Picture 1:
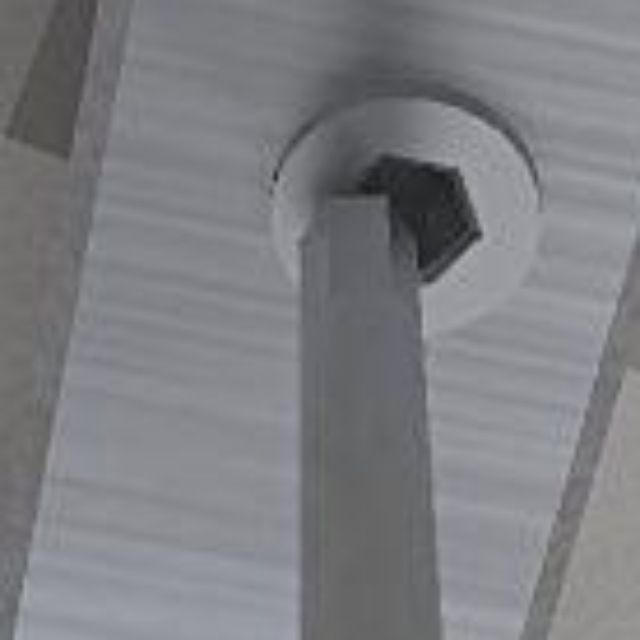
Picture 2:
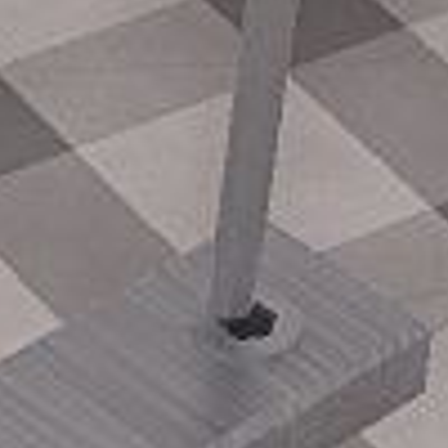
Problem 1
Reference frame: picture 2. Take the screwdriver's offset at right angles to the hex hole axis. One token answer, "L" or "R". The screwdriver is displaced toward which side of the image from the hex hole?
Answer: L

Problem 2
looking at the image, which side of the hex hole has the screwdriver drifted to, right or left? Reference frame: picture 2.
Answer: left

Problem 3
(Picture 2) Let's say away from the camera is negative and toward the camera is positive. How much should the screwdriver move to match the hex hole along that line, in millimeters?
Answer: +0.8 mm

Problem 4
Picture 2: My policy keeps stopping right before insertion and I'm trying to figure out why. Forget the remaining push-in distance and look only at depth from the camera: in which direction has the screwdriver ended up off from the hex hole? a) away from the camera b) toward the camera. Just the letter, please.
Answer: a

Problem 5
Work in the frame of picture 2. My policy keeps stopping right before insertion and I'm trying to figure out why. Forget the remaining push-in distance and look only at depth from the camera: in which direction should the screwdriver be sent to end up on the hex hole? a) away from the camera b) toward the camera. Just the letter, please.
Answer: b

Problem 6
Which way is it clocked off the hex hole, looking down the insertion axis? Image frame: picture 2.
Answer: Counterclockwise

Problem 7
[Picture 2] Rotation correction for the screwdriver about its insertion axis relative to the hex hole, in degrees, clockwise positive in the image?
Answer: +12

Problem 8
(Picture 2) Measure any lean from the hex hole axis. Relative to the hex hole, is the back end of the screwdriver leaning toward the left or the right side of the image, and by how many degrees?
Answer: Toward the right side, 2 degrees

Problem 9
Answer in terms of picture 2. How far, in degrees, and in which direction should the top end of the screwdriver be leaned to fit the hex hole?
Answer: 2° to the left

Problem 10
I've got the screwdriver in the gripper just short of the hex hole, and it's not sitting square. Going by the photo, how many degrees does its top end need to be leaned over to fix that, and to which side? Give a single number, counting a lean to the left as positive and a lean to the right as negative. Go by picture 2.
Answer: 2°

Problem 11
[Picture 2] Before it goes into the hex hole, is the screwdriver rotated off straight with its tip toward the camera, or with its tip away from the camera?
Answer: It's rotated with its tip away from the camera.

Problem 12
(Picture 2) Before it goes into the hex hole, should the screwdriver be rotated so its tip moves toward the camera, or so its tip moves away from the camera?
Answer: It should be rotated so its tip moves toward the camera.
